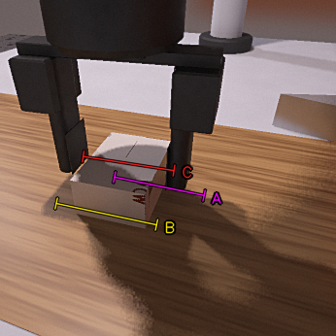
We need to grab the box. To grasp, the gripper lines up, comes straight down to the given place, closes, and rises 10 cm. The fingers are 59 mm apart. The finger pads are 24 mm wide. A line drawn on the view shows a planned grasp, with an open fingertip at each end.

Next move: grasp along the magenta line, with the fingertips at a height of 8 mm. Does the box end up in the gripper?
No.
